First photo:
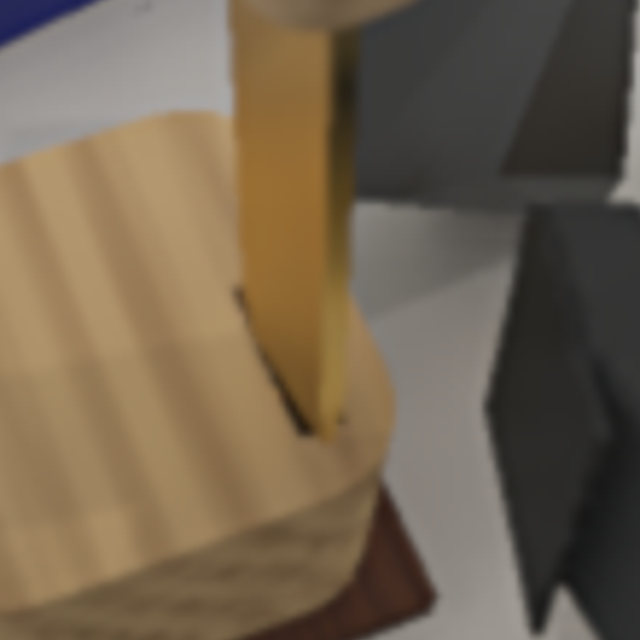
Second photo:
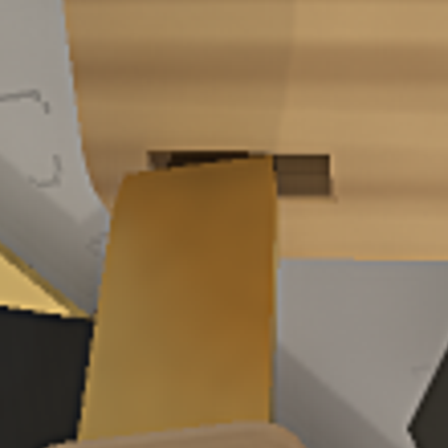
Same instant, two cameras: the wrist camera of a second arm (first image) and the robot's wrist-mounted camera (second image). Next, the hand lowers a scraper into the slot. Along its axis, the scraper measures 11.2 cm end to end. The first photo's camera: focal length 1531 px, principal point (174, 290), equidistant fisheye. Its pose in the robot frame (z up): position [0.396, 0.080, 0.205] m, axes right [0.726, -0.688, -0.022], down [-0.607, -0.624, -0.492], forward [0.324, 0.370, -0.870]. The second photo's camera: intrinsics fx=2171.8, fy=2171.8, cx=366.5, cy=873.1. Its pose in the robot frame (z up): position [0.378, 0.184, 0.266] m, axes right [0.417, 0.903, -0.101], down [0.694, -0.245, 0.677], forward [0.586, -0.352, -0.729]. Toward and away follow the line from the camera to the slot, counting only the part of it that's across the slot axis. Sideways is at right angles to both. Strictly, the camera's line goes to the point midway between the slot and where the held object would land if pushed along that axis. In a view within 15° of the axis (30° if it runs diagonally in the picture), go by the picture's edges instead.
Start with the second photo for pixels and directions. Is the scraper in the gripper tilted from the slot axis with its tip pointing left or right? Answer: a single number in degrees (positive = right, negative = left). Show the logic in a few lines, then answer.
Tip at (199, 170)
30 mm back along its center line: (184, 336)
If it were straight, that would be at (139, 337)
The difference has a component of 42.5 px right
At about 12.86 px/mm, that's 42.5 / 12.86 = 3.3 mm
Its back end leans asin(3.3 / 30) = 6° that way, so its tip points left
Final answer: -6

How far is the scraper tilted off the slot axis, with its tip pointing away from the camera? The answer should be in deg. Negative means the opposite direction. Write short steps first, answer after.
If it were straight, the scraper would be seen about 27° from end-on
It's seen about 25° from end-on
Its back end leans 27 - 25 = 2° towards the camera, so its tip points away from the camera
Final answer: 2

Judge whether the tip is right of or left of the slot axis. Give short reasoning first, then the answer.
Tip at (199, 170), slot at (240, 177)
Gap along the axis ≈ 0.9 mm
Pushed straight in, it lands at (201, 165)
Its miss has a component of 41.5 px left
Scale that way ≈ 11.35 px/mm
Offset = 41.5 / 11.35 = 3.7 mm
Final answer: left

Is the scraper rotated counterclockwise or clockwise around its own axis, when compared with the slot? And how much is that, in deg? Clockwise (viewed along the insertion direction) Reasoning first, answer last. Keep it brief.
Across its tip, its midline runs from (126, 179) to (273, 160)
Matched to the slot, that would run from (125, 173) to (274, 166)
So it's rolled about 5° counterclockwise
Final answer: 5° counterclockwise
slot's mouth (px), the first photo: (287, 353)
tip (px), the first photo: (292, 386)
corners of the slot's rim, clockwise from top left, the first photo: (232, 288), (274, 274), (344, 422), (301, 438)
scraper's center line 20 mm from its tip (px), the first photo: (291, 247)
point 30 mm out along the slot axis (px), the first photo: (304, 165)
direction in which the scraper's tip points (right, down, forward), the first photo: [0.07, 0.58, 0.81]
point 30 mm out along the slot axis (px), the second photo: (186, 344)
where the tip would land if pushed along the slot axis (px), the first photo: (291, 390)

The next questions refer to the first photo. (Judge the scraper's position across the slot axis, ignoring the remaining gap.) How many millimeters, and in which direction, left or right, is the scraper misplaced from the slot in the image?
0.7 mm, right

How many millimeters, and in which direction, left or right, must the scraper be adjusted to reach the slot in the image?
0.7 mm, left
